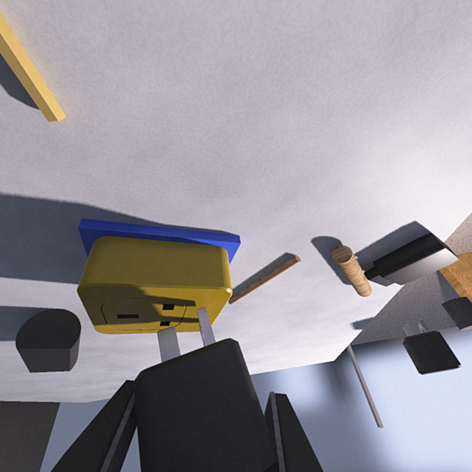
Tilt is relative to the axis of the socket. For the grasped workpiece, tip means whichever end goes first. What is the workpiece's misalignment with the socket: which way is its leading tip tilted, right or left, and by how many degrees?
Left, 14 degrees
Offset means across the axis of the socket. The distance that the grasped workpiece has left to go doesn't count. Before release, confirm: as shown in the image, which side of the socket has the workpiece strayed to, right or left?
Right
